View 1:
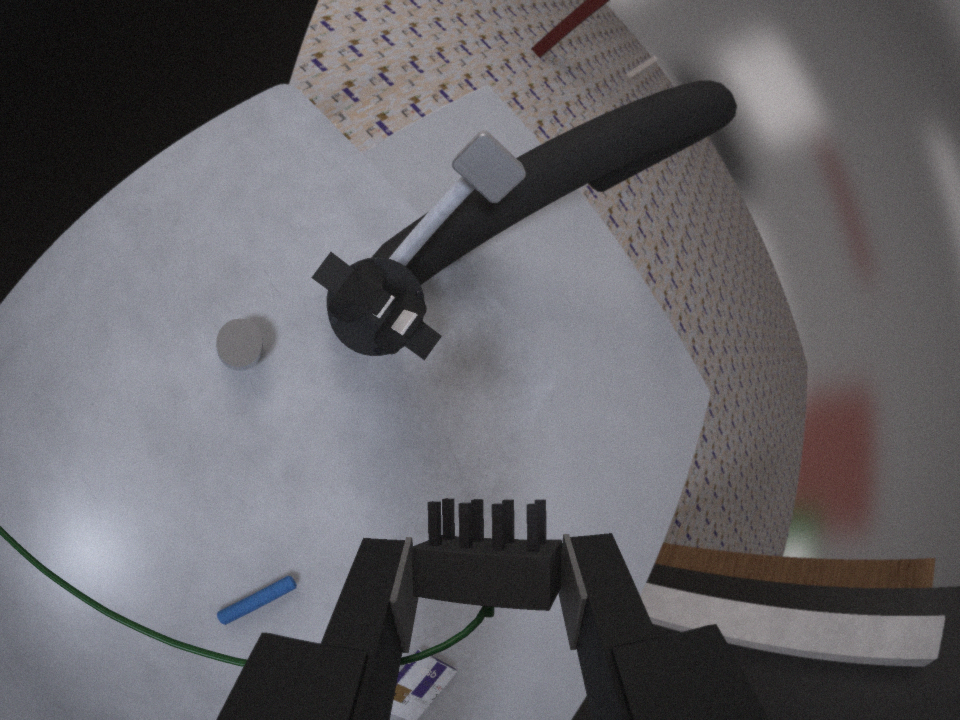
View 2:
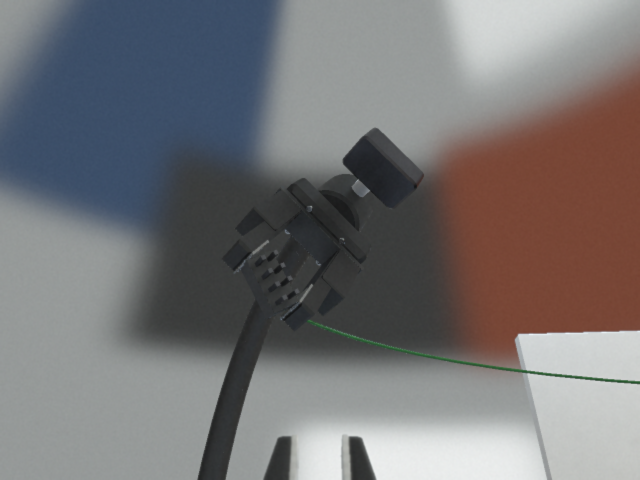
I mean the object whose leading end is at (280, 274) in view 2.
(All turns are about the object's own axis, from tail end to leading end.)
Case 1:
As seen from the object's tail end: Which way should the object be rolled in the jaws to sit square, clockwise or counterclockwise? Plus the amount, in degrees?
Clockwise, 19°
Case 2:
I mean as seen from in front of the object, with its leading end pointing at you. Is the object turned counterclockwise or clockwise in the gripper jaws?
Clockwise
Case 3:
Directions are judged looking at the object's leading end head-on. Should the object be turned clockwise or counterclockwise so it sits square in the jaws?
Counterclockwise
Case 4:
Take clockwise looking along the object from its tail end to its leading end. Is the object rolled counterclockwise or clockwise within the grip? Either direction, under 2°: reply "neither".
Counterclockwise
